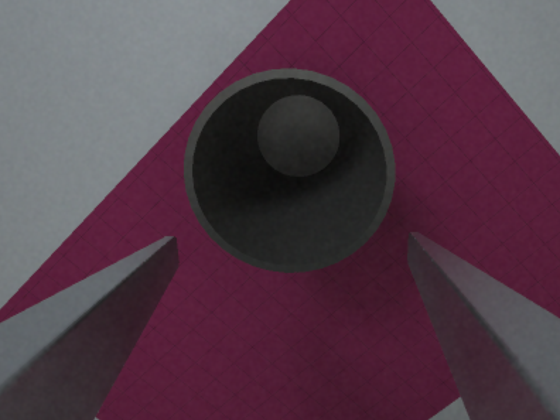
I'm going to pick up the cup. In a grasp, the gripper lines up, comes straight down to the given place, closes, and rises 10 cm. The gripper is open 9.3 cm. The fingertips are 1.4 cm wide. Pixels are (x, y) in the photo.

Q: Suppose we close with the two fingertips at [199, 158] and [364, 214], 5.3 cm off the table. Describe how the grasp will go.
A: It's held firmly, and lifts cleanly.
